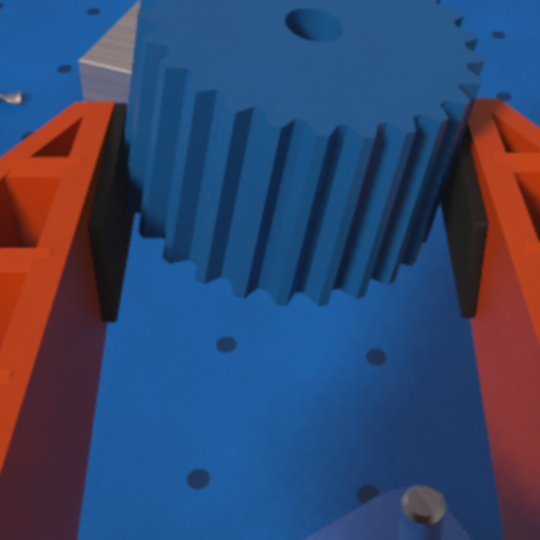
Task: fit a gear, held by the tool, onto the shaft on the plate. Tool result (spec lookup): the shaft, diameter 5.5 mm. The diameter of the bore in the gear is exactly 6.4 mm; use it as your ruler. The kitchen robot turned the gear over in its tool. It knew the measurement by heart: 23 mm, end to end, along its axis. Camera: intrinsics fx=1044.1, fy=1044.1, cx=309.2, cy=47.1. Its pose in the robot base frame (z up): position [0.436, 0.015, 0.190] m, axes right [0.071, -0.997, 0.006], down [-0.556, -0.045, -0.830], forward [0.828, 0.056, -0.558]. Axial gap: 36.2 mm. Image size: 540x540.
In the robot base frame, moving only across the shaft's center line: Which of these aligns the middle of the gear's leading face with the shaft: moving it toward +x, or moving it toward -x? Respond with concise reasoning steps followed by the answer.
Move to the right ≈ 19.3 mm, along [0.00, -1.00, 0.00]
Move away from the viewer ≈ -16.4 mm, along [1.00, 0.00, 0.00]
x: 19.3 × 0.0 + -16.4 × 1.0 = -16.4 mm
Answer: -x

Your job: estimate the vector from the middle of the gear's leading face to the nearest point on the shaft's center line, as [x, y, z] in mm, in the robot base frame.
[-16.3, -19.4, 0.0]

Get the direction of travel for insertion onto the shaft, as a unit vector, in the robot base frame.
[0.00, 0.00, -1.00]

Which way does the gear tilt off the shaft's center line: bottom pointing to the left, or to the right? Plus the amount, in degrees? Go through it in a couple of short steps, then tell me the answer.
Bottom at (278, 185)
20 mm back along its center line: (309, 48)
If it were straight, that would be at (276, 45)
The difference has a component of 32.5 px to the right
At about 9.22 px/mm, that's 32.5 / 9.22 = 3.5 mm
Its top leans asin(3.5 / 20) = 10° that way, so its bottom points to the left
Answer: Left, 10°

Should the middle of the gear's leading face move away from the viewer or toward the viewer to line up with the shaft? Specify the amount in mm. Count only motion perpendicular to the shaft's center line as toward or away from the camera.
Toward, 16.4 mm

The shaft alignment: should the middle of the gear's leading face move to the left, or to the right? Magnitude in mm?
Right, 19.3 mm

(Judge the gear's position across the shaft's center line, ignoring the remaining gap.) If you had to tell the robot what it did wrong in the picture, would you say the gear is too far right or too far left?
I'd say it's too far left.

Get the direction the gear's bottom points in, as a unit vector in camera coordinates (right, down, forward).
[-0.18, 0.81, 0.55]

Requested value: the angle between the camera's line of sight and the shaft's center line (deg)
33°

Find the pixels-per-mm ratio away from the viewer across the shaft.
7.4

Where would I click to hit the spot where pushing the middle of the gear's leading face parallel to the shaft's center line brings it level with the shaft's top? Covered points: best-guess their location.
(281, 383)

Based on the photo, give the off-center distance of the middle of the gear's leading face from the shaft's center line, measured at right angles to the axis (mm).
25.3 mm
